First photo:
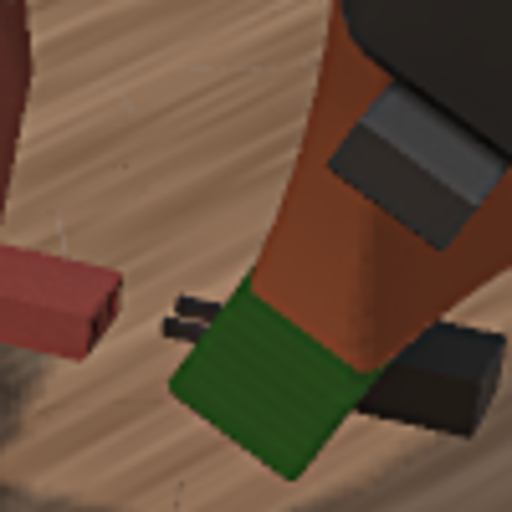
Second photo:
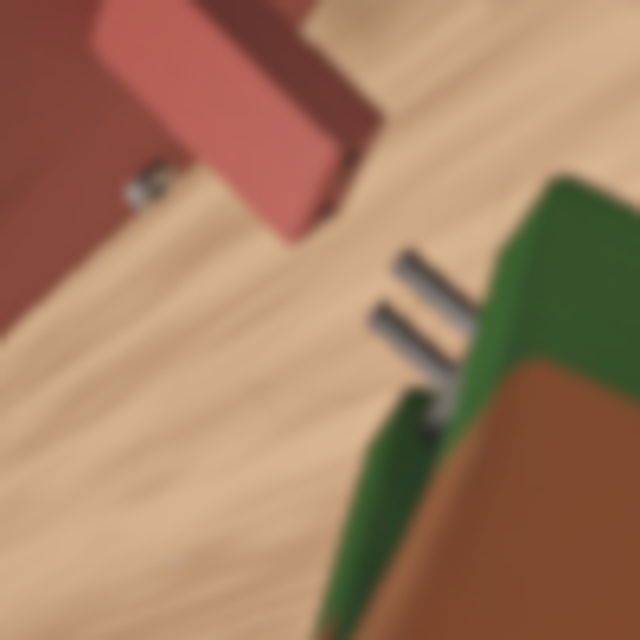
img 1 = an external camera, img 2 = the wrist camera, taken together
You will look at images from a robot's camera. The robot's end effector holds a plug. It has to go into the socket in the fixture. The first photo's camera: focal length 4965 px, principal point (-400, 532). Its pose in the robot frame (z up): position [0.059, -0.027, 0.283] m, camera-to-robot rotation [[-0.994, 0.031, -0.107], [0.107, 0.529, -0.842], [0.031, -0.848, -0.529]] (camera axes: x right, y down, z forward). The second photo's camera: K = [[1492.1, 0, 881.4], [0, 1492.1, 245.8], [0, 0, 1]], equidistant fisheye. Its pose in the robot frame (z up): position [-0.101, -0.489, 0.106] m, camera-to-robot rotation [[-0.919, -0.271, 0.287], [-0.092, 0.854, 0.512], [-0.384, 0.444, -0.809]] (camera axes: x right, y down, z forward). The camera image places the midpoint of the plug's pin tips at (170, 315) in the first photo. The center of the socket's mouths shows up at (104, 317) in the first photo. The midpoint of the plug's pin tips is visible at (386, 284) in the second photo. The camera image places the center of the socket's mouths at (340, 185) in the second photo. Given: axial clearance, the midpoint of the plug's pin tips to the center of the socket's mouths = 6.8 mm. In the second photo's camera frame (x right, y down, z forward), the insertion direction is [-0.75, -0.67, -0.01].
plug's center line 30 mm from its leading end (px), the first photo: (471, 383)
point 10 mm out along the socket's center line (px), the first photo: (201, 340)
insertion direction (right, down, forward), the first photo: [-0.91, -0.24, 0.33]
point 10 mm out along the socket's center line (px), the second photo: (451, 291)
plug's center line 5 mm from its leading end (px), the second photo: (445, 336)
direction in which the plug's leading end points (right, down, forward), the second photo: [-0.77, -0.63, 0.01]
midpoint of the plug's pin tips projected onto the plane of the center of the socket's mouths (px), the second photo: (310, 211)
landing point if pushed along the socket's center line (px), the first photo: (103, 299)
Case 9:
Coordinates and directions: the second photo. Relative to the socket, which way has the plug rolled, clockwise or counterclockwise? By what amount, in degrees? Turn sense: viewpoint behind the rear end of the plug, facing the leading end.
clockwise, 3 deg
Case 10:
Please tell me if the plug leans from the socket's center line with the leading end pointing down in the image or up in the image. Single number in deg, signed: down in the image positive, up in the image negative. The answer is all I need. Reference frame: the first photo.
+1
